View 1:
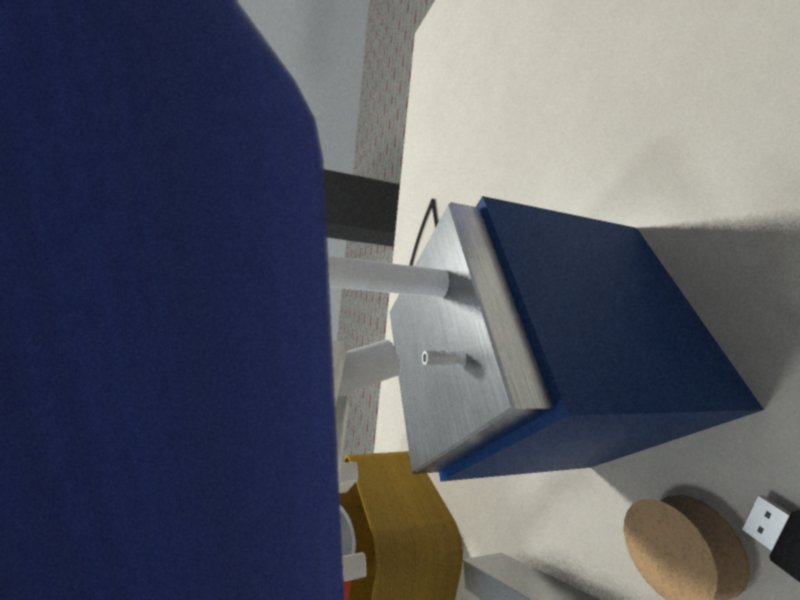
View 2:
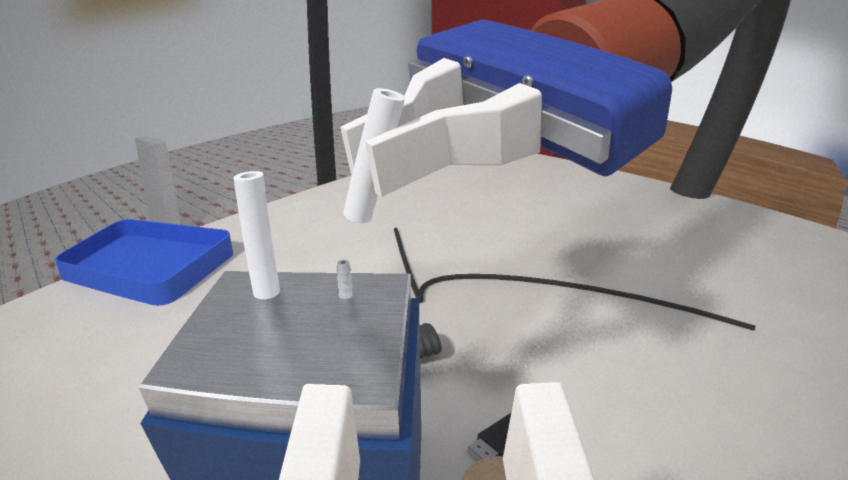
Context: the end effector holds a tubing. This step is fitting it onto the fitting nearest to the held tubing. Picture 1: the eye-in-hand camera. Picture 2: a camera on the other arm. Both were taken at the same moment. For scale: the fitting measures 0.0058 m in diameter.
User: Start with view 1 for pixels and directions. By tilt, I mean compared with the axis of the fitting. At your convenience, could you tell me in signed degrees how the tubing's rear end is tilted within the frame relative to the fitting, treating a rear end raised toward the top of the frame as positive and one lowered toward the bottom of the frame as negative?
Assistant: -19°
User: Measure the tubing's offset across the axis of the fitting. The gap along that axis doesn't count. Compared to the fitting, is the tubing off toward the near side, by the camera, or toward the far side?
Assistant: Toward the near side, 11 mm.
